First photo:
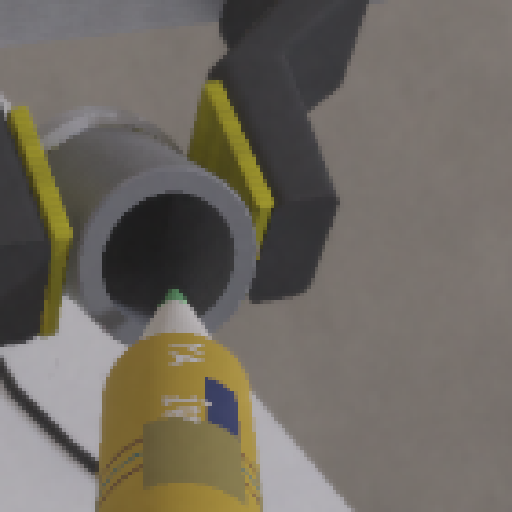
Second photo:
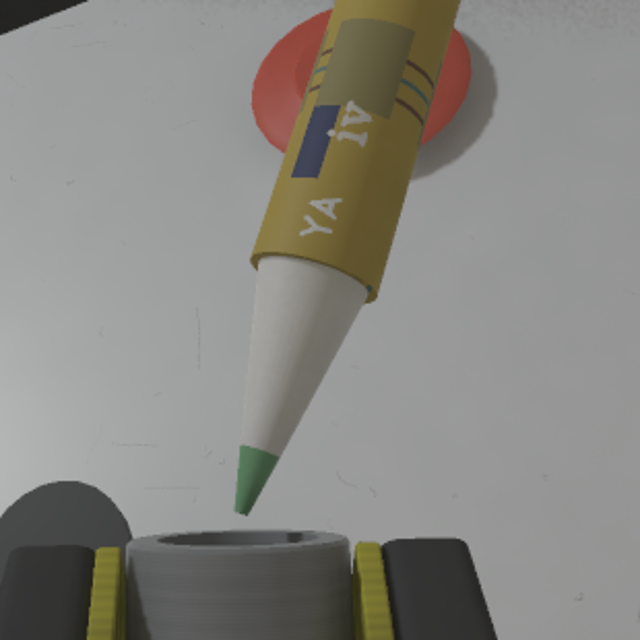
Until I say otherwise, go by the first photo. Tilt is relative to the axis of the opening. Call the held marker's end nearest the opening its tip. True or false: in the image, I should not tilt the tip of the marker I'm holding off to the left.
False
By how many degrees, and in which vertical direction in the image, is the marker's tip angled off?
6° up
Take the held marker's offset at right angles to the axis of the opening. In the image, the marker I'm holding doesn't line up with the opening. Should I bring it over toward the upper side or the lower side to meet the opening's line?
upper
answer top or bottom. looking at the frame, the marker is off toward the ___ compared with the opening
bottom
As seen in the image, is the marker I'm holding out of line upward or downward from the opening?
downward
